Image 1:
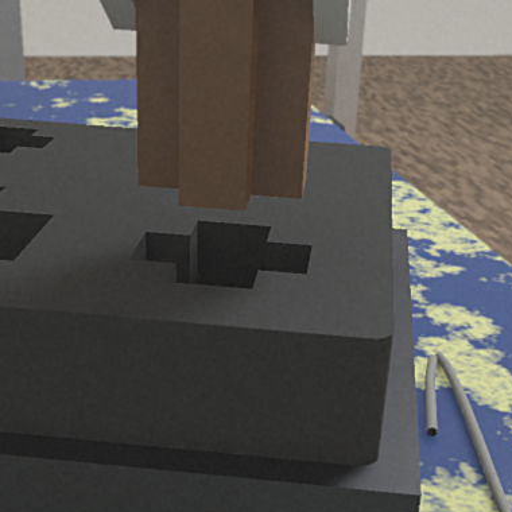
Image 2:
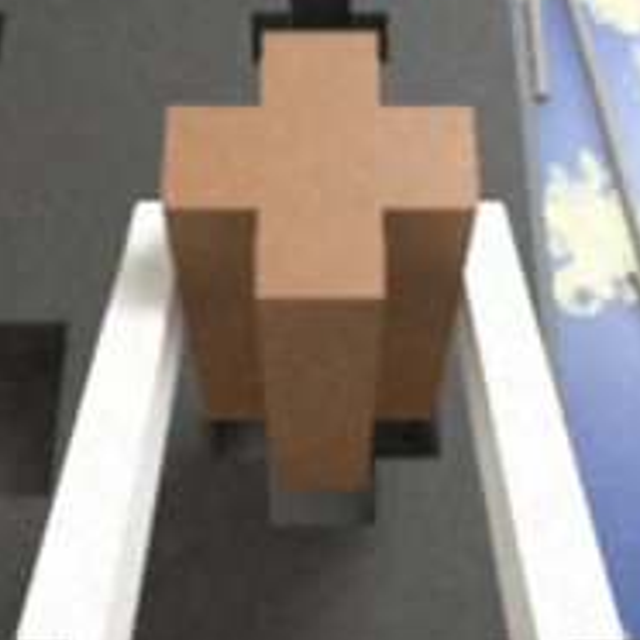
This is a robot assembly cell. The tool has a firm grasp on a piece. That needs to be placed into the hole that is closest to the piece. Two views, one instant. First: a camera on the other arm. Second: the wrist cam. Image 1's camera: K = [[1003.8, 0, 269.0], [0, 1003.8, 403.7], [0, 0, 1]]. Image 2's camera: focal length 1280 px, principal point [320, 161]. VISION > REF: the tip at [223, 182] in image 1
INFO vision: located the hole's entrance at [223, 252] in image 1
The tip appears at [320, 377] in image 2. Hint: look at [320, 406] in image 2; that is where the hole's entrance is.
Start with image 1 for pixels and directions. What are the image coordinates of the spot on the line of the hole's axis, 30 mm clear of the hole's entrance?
[226, 130]
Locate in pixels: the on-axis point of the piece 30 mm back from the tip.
[227, 50]
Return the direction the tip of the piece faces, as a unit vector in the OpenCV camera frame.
[-0.05, 0.87, 0.49]
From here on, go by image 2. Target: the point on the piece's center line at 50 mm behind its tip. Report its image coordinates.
[320, 238]
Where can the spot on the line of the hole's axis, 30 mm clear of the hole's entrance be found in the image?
[319, 339]
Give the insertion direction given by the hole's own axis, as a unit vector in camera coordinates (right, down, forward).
[0.00, 0.52, 0.85]
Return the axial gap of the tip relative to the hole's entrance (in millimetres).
18 mm
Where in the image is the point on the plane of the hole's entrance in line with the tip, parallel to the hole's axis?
[320, 415]
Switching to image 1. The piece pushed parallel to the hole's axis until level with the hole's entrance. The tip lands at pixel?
[222, 254]
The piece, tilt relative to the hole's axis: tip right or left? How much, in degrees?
0 degrees
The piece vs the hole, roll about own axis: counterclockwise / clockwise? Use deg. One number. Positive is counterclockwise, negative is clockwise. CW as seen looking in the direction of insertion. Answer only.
0
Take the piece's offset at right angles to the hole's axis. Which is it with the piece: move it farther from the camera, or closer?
Move it farther from the camera, 2 mm.
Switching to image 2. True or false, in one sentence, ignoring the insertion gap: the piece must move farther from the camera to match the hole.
True, it must move farther from the camera.
